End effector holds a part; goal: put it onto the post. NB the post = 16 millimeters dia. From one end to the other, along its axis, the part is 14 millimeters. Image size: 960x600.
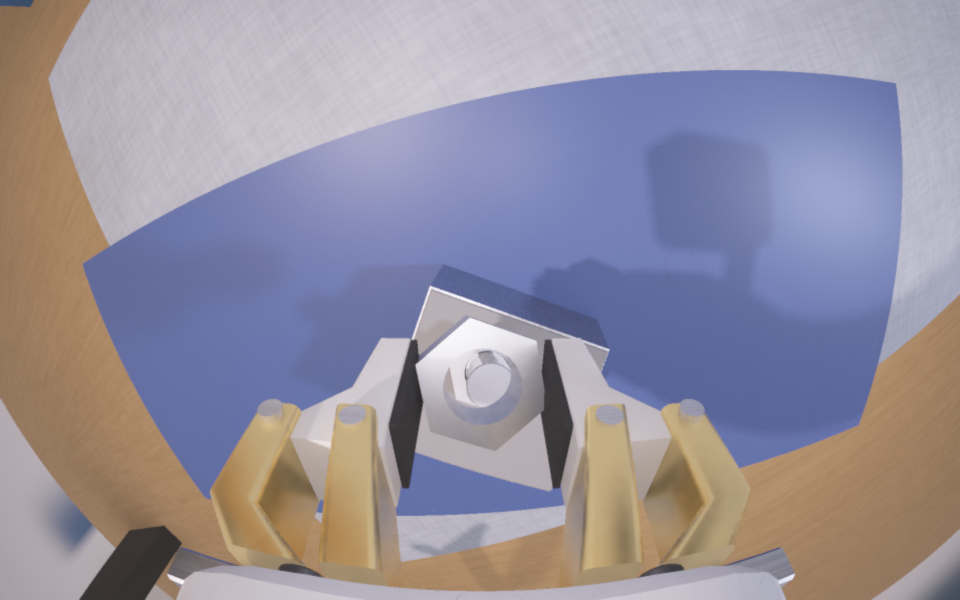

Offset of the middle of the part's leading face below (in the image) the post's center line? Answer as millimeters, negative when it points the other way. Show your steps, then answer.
Leading end at (476,374), post at (491,386)
Gap along the axis ≈ 25.3 mm
Pushed straight on, it lands at (474,356)
Its miss has a component of 30.4 px toward the top of the picture
Scale that way ≈ 3.17 px/mm
Offset = 30.4 / 3.17 = 9.6 mm
So: -9.6
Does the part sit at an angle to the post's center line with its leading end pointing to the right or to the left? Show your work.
Leading end at (476,374)
10 mm back along its center line: (481,383)
If it were straight, that would be at (478,384)
The difference has a component of 3.0 px to the right
At about 4.59 px/mm, that's 3.0 / 4.59 = 0.7 mm
Its rear end leans asin(0.7 / 10) = 4° that way, so its leading end points to the left
So: left
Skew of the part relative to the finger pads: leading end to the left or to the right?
left
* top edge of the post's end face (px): (491,364)
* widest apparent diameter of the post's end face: 47 px
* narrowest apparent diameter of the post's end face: 45 px
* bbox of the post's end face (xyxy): [467, 364, 514, 409]
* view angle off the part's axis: 13°
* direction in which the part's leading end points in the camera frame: [-0.10, -0.02, 0.99]
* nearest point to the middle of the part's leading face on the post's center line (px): (497,412)
